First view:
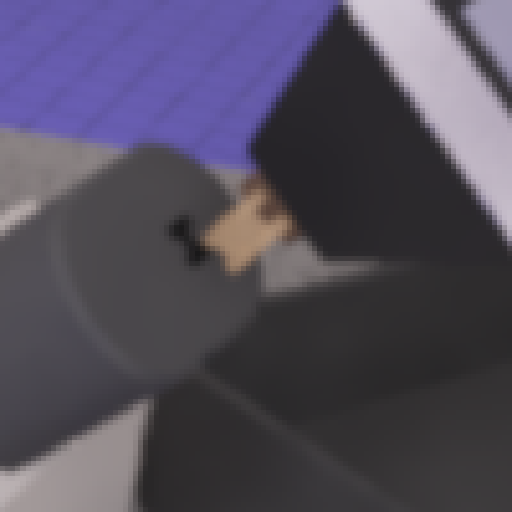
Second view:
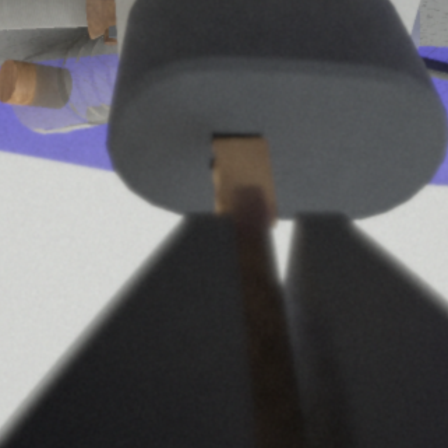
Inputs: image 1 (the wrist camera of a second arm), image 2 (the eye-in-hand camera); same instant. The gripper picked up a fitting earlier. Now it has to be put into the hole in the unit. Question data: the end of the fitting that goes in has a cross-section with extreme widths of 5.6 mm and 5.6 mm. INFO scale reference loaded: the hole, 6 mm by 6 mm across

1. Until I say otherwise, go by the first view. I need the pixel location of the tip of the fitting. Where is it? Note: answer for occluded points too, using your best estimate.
[226, 247]
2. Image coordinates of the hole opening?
[189, 241]
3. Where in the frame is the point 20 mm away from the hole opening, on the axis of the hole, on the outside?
[318, 163]
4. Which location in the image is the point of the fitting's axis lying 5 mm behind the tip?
[253, 224]
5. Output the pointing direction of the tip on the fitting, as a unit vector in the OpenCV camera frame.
[-0.51, 0.53, 0.67]
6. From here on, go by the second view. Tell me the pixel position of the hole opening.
[235, 151]
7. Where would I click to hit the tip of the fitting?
[239, 154]
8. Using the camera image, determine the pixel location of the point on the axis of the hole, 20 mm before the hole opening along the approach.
[244, 292]
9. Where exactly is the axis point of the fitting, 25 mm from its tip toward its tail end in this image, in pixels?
[261, 376]
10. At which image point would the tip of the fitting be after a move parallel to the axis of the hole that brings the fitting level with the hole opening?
[238, 132]
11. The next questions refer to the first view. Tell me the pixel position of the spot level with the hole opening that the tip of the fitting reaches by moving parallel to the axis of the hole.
[202, 261]
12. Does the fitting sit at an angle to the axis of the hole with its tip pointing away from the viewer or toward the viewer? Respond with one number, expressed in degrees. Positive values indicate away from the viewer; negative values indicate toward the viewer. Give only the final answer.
3.5
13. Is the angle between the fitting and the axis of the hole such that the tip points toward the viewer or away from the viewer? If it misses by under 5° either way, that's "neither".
neither
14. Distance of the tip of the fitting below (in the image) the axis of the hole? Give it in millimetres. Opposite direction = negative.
3.0
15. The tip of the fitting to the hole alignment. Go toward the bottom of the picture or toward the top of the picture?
up
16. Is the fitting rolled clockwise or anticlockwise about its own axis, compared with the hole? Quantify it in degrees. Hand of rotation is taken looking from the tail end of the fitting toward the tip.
anticlockwise, 2.4°
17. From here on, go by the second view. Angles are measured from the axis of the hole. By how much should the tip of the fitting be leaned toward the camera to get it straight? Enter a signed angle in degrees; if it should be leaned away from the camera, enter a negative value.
-9.2°
